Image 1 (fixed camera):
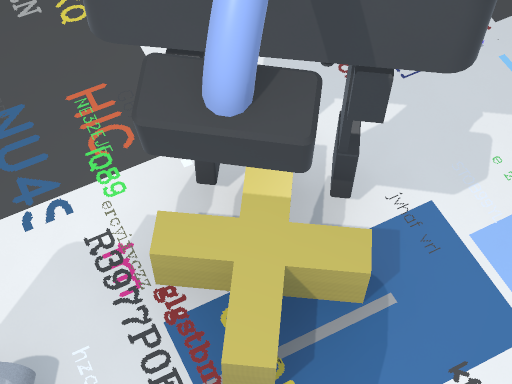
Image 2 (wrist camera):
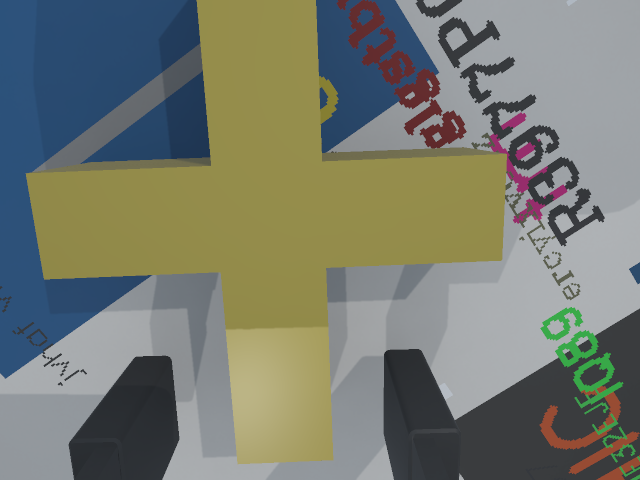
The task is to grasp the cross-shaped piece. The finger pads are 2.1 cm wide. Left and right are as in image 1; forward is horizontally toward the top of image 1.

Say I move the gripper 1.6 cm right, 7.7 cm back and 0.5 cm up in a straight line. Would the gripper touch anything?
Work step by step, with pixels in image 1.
Path of the gripper's tip: (275, 169) to (317, 321)
Height above the table: 1.0 cm to 1.5 cm
After 2.7 cm, a finger hits the cross-shaped piece at (369, 229).
Answer: Yes
